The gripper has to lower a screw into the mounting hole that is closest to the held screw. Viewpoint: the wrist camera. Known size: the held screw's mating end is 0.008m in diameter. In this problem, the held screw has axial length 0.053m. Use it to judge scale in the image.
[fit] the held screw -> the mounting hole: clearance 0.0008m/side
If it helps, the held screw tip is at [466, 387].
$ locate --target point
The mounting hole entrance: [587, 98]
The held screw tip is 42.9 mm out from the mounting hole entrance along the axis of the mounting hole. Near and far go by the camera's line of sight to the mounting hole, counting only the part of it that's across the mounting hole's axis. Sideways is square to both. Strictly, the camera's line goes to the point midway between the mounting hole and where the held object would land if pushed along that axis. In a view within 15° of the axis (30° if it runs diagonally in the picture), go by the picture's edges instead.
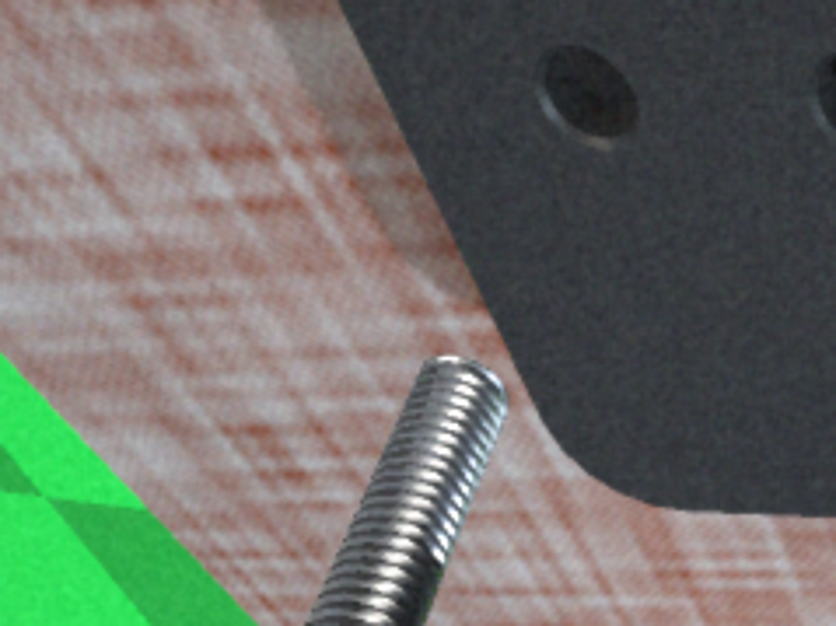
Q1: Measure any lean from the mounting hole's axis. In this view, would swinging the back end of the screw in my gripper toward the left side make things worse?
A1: No
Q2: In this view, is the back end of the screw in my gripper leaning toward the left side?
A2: No
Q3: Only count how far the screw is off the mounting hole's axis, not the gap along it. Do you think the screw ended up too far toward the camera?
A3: No
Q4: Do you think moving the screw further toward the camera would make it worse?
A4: No
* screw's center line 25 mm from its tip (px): [382, 587]
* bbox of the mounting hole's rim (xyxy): [541, 53, 632, 141]
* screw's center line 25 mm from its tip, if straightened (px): [358, 586]
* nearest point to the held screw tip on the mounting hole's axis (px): [442, 352]
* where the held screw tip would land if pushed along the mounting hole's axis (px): [603, 134]
